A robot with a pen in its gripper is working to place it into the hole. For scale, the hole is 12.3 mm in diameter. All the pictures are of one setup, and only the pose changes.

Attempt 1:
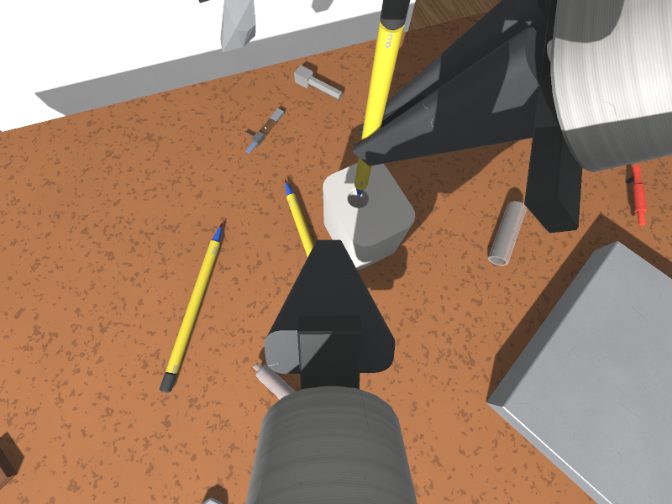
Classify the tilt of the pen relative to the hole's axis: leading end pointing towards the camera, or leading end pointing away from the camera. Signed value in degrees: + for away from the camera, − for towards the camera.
0

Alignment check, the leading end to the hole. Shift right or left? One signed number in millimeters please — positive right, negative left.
0.0

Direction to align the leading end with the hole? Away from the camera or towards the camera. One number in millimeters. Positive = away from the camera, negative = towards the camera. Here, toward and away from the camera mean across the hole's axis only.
0.0

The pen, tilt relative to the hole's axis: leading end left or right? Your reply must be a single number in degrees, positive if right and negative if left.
0
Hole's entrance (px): (358, 198)
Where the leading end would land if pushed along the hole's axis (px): (358, 198)
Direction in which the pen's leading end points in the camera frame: [-0.01, 0.31, 0.95]
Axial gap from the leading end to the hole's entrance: 0.4 mm

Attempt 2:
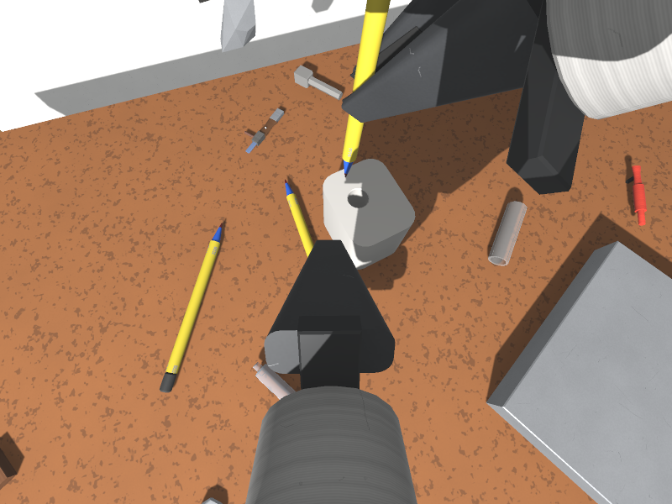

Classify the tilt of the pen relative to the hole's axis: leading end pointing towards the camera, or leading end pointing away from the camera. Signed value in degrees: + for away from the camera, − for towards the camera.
-8

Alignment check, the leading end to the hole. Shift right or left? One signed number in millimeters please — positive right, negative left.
8.9

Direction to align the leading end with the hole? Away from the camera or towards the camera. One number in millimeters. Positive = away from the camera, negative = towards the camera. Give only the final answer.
-1.5

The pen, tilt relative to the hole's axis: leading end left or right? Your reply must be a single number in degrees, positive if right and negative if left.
-3
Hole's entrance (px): (358, 198)
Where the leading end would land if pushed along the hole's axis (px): (343, 193)
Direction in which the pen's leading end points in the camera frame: [-0.08, 0.44, 0.89]
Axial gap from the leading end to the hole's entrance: 18.3 mm
